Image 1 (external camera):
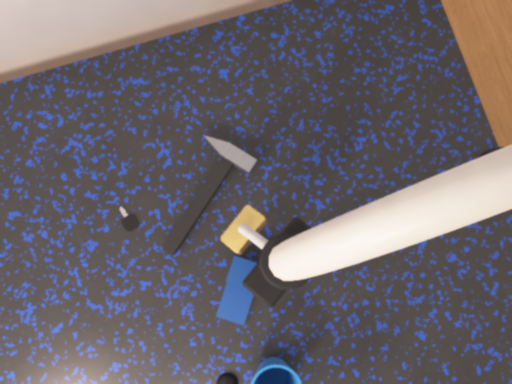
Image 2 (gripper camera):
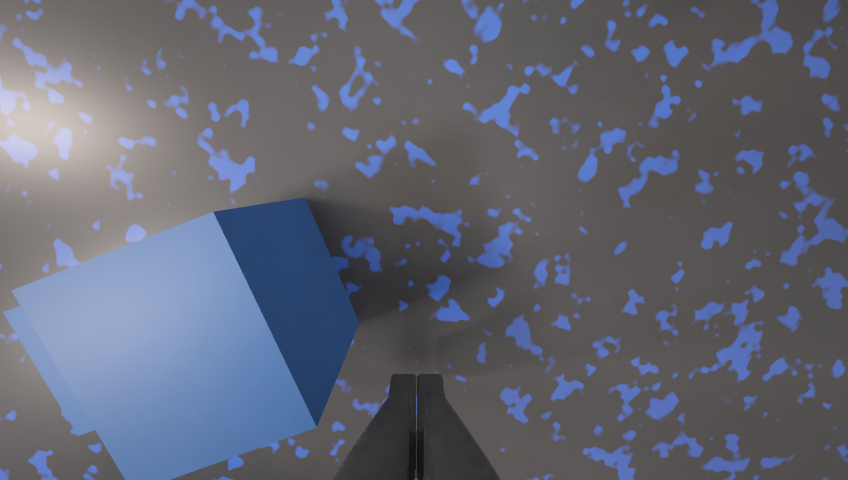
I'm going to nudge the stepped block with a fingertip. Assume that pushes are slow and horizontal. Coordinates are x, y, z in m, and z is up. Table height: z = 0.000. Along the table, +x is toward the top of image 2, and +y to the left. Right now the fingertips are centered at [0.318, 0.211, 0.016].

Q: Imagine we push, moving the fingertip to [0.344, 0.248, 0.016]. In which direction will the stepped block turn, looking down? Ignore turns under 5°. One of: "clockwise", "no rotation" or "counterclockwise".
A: counterclockwise
